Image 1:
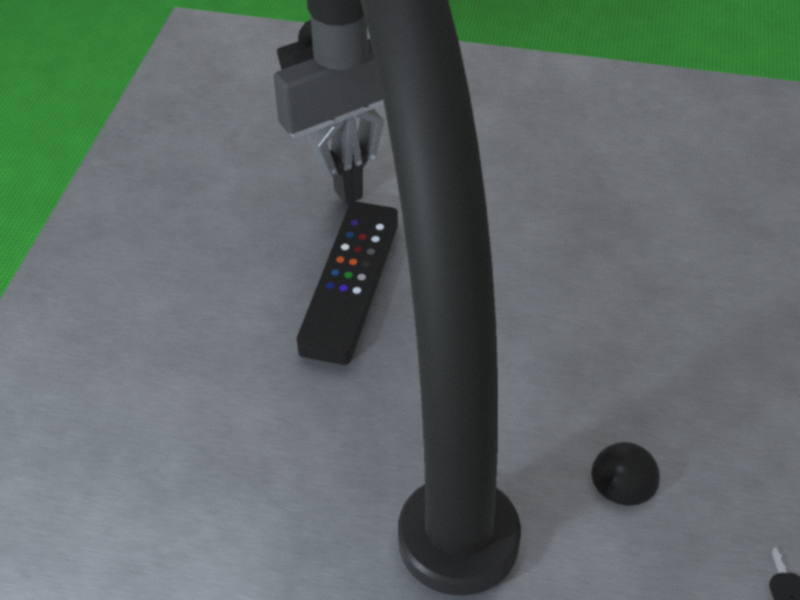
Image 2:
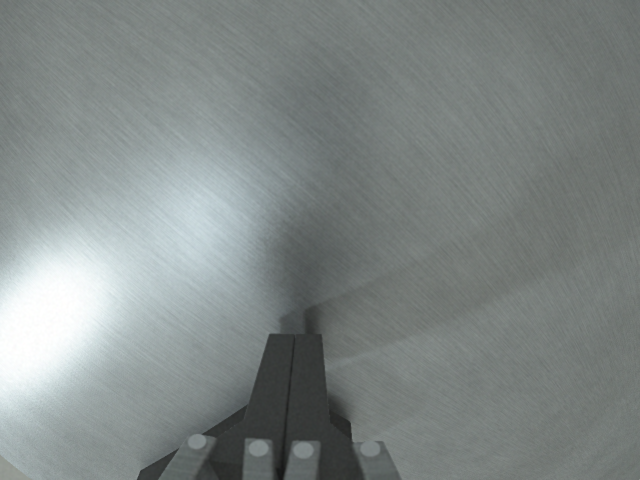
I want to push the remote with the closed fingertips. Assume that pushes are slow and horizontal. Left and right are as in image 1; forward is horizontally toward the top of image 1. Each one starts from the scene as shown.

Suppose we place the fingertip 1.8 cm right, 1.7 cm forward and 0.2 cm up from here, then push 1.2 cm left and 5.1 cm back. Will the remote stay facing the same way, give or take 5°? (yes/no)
yes

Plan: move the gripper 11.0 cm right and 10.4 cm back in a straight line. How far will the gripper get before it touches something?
About 1.2 cm

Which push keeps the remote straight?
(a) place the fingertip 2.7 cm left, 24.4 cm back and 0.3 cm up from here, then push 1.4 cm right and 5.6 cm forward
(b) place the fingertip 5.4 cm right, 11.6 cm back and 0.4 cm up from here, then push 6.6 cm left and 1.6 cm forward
(a)

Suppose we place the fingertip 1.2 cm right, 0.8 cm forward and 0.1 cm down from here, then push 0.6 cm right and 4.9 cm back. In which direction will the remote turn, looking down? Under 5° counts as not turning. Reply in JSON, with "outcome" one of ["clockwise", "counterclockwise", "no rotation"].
{"outcome": "no rotation"}

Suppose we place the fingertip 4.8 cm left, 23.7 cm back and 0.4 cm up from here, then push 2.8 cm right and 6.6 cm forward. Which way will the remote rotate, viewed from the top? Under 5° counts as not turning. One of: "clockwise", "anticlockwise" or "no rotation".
no rotation

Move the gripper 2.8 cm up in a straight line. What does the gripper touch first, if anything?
Nothing

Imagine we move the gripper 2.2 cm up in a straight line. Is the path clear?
Yes.

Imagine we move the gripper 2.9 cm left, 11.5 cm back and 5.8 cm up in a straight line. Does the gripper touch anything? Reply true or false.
true

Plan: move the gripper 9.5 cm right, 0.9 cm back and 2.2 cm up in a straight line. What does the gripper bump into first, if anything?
Nothing
